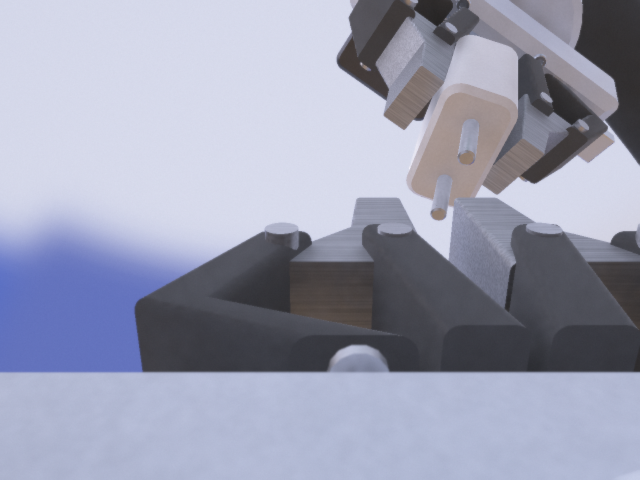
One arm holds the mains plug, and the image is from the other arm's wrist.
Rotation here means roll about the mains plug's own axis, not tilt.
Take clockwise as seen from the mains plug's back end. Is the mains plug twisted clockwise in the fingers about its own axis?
Yes
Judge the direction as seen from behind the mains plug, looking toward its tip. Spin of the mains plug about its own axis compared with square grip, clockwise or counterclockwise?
Clockwise
